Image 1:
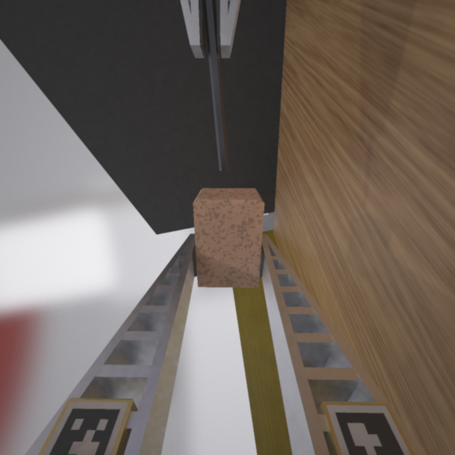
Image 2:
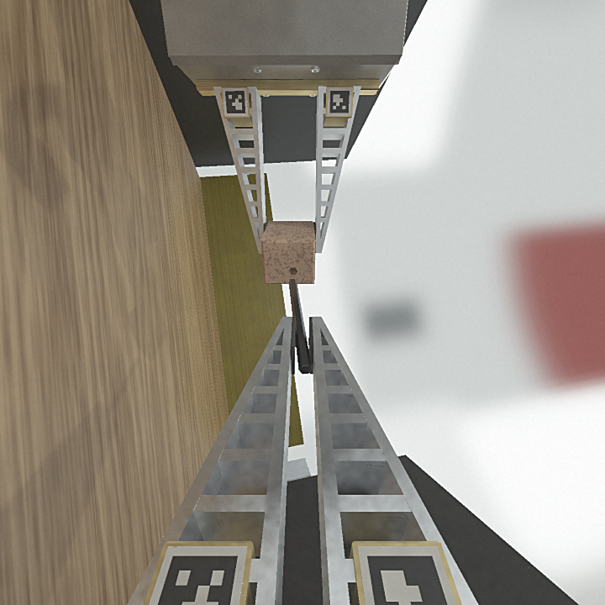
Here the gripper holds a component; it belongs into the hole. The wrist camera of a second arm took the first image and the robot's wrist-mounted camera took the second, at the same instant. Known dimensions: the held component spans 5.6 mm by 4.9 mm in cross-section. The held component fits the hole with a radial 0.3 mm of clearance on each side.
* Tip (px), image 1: (224, 169)
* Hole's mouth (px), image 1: (224, 191)
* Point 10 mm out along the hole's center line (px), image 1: (224, 174)
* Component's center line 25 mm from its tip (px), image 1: (219, 122)
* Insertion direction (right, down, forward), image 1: [0.00, 0.93, 0.37]
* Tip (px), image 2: (292, 282)
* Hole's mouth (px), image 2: (292, 271)
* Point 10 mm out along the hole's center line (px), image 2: (292, 277)
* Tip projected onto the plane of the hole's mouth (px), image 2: (293, 274)
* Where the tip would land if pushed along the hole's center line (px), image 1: (224, 190)
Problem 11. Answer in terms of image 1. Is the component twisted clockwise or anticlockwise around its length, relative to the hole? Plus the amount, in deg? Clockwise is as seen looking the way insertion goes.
Hard to tell from this view: probably between 26 degrees clockwise and 5 degrees anticlockwise. I'd look again from closer, or from another side.
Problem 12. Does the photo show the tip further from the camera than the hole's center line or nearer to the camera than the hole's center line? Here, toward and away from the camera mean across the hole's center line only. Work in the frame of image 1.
Further
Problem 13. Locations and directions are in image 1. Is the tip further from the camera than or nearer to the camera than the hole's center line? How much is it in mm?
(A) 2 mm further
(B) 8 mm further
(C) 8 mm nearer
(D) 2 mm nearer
A
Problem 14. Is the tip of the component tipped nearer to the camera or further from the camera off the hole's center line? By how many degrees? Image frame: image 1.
1 degree nearer
